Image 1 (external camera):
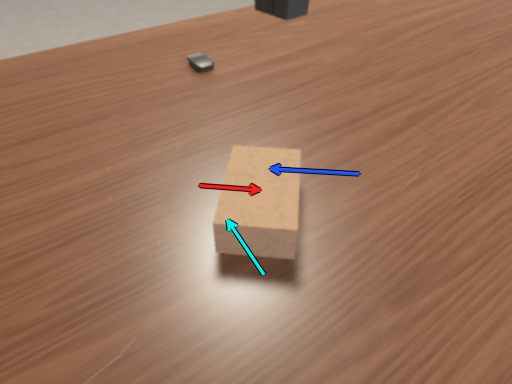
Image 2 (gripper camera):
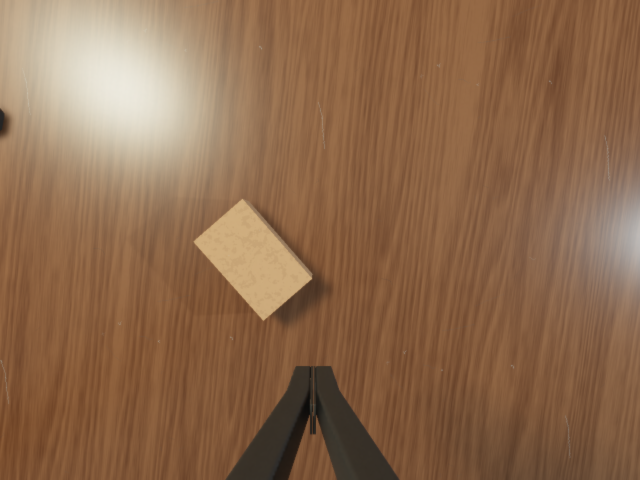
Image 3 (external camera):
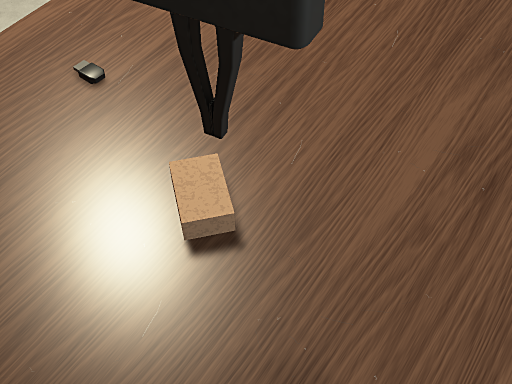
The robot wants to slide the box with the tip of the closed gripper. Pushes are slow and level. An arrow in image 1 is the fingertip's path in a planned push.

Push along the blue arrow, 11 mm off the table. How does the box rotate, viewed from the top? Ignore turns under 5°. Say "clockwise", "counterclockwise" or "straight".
counterclockwise
